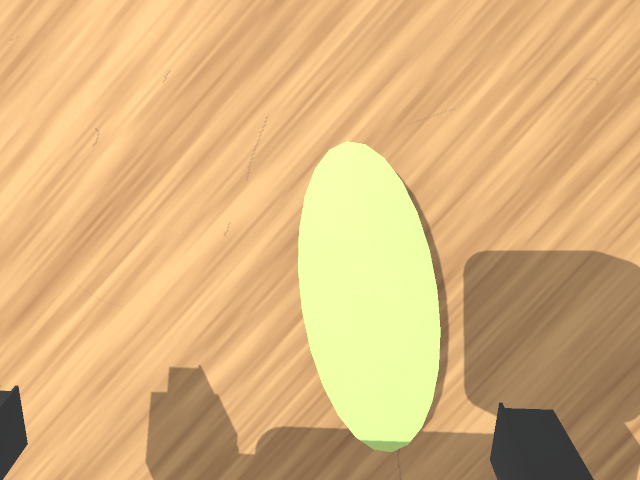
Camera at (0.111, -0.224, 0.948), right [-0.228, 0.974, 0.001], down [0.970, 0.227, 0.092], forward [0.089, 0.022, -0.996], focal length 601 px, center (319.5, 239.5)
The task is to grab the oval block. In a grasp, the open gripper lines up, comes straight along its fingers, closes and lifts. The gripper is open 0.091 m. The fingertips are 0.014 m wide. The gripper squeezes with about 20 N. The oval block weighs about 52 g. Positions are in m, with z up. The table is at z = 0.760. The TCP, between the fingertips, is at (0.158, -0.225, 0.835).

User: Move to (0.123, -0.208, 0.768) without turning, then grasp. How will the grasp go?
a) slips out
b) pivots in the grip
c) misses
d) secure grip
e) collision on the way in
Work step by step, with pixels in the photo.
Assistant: Open fingertips: (210, 233) and (513, 244)
Their height above the table: 0.008 m
Way in: clear.
The fingers overlap it by 0.016 m from their tips.
Width at the pads: 0.038 m
Once gripped, the pads press on it about 5° from head-on.
Weight: about 52 g
Center of mass: (366, 293)
The pads can hold that.
Answer: d

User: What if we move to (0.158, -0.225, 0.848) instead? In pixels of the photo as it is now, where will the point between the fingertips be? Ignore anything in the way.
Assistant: (251, 453)
